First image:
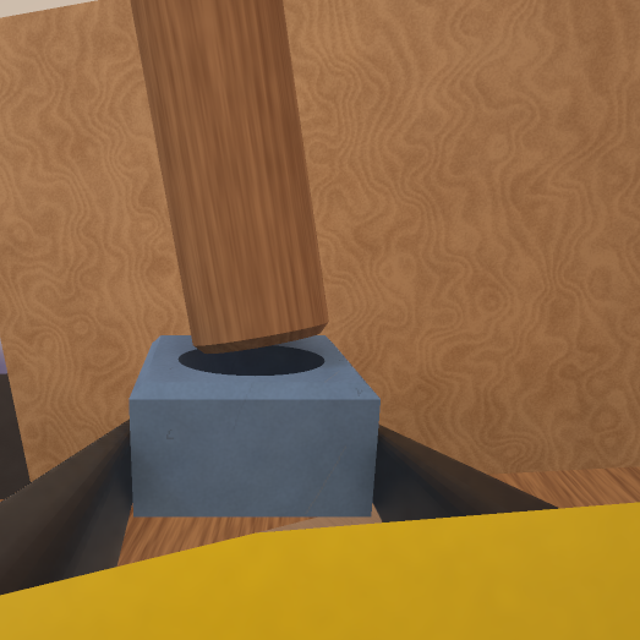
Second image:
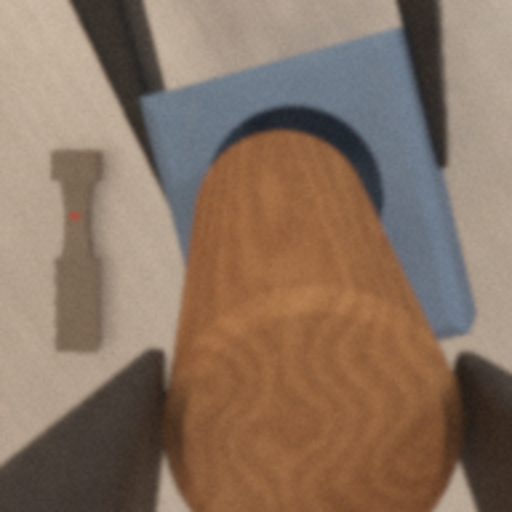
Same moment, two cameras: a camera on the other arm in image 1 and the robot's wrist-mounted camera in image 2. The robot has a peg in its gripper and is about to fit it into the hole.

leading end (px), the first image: x=261, y=342
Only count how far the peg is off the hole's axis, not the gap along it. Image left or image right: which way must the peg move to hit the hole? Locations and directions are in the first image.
Image left
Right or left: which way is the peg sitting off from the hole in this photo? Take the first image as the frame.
right
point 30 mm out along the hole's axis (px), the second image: x=258, y=214
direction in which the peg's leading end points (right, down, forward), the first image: [0.18, 0.97, 0.19]
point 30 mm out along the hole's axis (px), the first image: x=253, y=205
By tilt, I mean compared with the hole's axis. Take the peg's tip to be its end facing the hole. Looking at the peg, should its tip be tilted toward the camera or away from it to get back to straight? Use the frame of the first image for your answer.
away
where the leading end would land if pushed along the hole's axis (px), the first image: x=261, y=356
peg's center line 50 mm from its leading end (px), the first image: x=220, y=87
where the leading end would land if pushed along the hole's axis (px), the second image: x=283, y=214
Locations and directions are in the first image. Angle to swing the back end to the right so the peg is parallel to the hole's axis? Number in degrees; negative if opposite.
11
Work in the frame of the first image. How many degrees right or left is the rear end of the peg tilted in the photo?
11° left.
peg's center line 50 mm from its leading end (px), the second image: x=290, y=284
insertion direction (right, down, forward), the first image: [0.00, 0.95, 0.32]
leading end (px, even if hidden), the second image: x=280, y=216
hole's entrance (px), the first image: x=251, y=358
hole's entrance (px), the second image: x=293, y=197
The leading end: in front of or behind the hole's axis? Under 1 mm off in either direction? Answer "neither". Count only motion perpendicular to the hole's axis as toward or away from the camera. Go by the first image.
behind
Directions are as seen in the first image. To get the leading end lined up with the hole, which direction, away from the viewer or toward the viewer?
toward
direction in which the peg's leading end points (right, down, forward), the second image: [-0.01, -0.30, 0.96]
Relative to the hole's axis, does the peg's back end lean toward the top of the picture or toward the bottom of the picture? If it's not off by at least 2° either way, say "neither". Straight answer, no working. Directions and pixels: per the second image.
down
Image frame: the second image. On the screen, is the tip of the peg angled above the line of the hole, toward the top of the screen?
Yes
